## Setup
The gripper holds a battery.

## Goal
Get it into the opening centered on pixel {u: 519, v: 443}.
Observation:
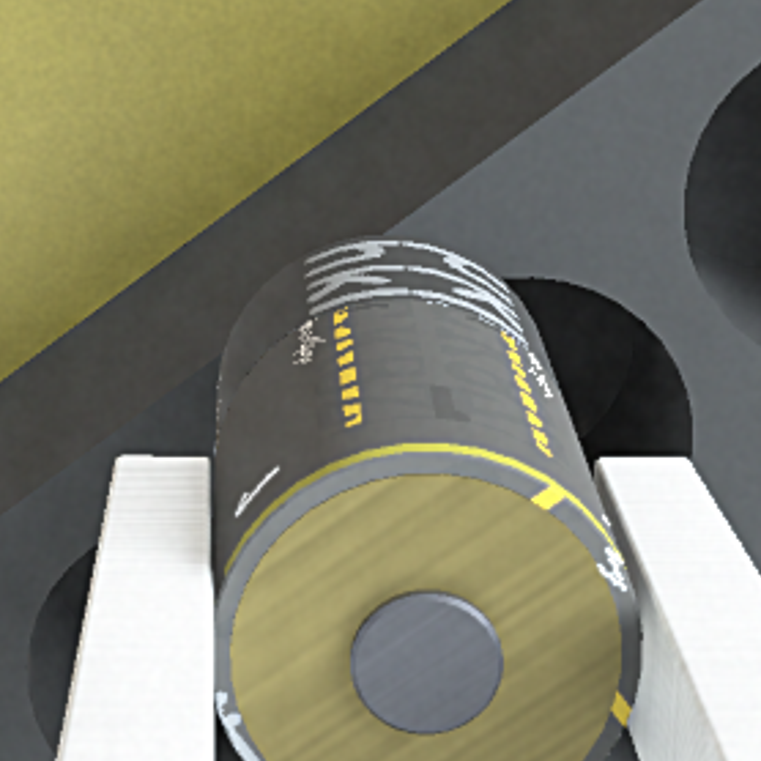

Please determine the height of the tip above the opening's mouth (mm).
0 mm
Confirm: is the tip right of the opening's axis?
No
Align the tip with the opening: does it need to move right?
Yes
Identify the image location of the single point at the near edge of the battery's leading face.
x=340, y=239
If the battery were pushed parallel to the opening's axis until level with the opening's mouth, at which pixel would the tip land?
x=382, y=392
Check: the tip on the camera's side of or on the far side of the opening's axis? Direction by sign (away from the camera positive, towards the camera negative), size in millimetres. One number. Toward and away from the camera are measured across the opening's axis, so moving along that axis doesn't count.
-7
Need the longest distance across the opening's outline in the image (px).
349 px
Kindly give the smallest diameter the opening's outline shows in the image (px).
322 px
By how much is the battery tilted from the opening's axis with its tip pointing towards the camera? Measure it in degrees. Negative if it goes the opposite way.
-1
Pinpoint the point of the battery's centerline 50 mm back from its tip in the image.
x=425, y=658
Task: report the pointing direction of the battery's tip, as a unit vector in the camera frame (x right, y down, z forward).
[0.02, -0.28, 0.96]
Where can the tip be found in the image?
x=383, y=393
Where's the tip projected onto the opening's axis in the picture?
x=519, y=445
